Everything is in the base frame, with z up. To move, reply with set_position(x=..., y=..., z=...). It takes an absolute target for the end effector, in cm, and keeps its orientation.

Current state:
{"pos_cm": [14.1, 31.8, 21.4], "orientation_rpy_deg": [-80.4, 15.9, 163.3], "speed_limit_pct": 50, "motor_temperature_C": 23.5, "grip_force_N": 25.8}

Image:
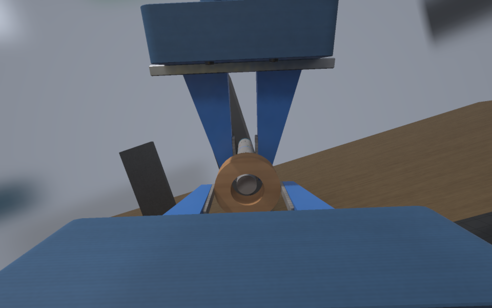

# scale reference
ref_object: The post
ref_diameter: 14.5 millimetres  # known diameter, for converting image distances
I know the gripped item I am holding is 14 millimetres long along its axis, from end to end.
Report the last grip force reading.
25.8 N
